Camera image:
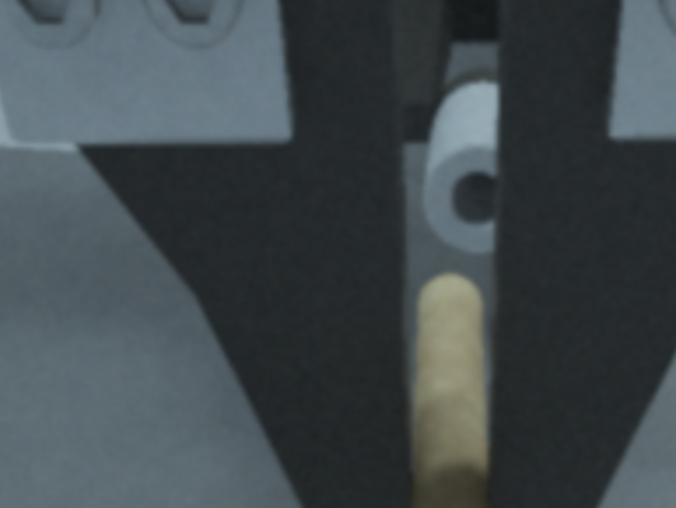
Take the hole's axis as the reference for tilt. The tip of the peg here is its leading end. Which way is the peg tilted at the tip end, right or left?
Left

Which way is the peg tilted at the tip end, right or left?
Left

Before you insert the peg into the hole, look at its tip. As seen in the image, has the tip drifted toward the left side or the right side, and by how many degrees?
The left side, 2.7 degrees

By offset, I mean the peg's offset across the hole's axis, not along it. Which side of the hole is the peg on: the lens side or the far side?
the lens side

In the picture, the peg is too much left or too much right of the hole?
Too much left
